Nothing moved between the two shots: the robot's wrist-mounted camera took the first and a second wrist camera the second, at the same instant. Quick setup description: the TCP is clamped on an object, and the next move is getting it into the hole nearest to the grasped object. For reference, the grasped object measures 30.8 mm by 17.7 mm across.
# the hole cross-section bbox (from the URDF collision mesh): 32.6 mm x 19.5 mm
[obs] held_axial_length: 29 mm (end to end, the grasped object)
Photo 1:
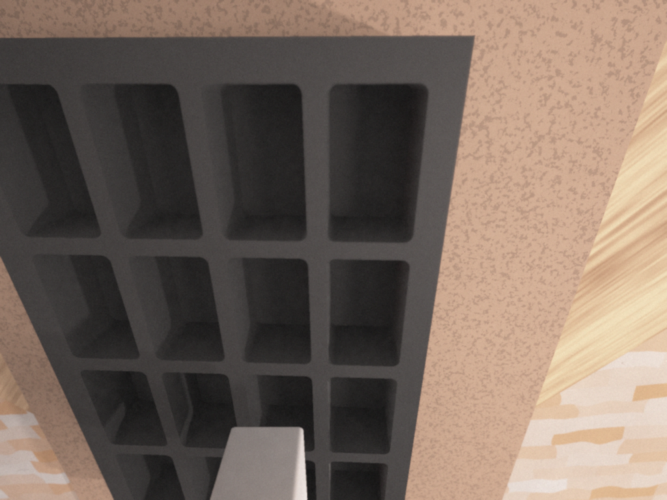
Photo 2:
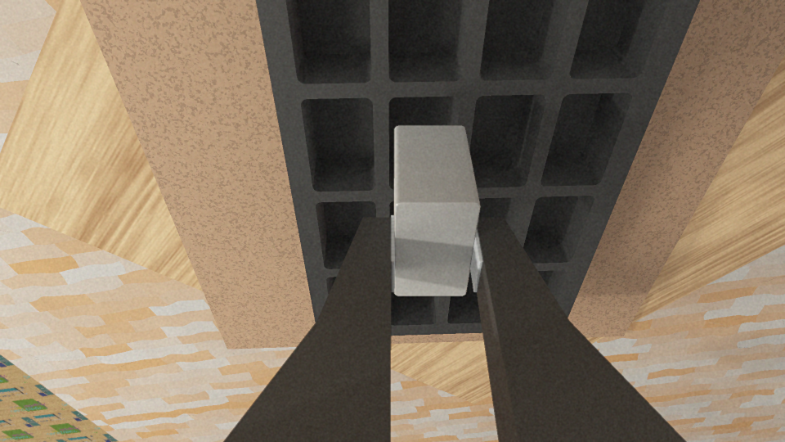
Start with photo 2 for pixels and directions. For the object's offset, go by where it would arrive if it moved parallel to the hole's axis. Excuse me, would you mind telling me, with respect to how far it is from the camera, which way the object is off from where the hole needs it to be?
Too near the camera
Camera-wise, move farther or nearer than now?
Farther
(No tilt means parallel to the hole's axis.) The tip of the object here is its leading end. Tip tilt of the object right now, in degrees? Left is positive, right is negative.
-2°
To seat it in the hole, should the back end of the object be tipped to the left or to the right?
right
